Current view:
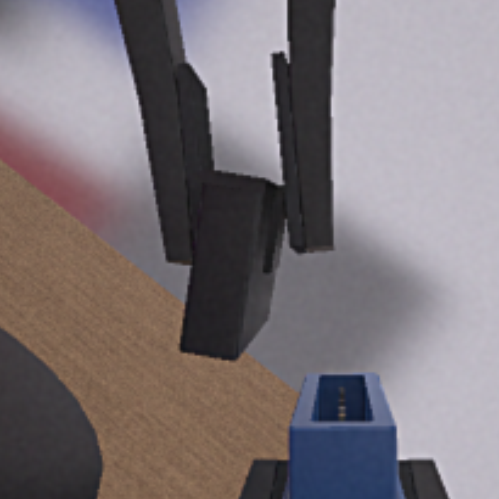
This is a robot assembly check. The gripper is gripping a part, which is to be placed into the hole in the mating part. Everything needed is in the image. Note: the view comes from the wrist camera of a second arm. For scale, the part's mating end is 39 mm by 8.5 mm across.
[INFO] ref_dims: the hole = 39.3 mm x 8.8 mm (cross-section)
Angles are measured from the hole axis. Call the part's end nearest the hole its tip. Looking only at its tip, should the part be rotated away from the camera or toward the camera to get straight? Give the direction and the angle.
Toward the camera, 5°

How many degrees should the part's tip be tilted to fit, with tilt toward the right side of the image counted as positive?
10°

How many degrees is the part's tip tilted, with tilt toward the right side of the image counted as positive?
-10°

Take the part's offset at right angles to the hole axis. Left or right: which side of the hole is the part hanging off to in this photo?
left

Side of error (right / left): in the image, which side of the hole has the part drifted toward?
Left

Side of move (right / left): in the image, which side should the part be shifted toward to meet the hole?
Right
